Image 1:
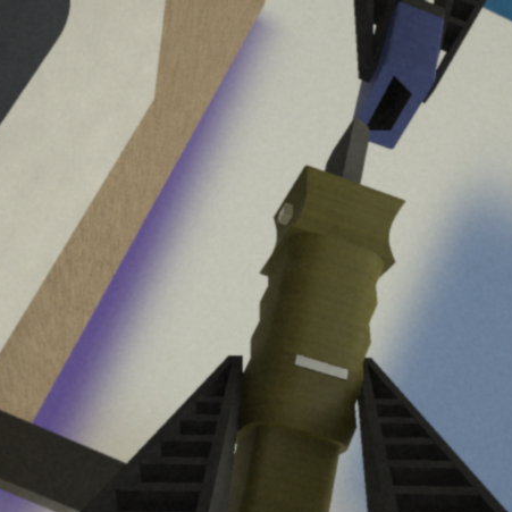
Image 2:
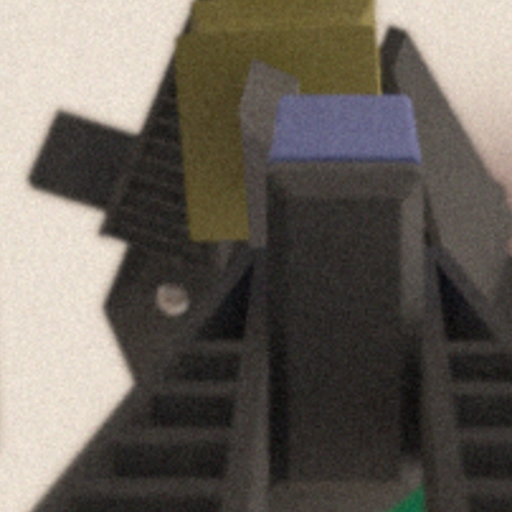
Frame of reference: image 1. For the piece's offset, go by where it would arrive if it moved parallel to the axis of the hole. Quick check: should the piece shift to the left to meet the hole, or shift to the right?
It should shift to the right.
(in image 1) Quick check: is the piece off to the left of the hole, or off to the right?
It's off to the left.
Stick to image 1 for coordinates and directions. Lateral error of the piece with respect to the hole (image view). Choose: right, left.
Left
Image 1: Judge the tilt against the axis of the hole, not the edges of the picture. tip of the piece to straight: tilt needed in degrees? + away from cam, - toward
+5°
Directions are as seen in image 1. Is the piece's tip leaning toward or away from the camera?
It's leaning toward the camera.
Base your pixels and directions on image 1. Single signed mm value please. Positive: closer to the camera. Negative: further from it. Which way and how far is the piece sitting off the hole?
2.3
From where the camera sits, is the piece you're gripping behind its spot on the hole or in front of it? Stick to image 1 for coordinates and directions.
In front
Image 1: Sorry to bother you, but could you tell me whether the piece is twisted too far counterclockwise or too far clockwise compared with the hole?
Clockwise
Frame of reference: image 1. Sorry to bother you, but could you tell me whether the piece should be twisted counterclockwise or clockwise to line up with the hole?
Counterclockwise
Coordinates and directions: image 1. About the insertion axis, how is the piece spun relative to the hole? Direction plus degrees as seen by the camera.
CW 3°
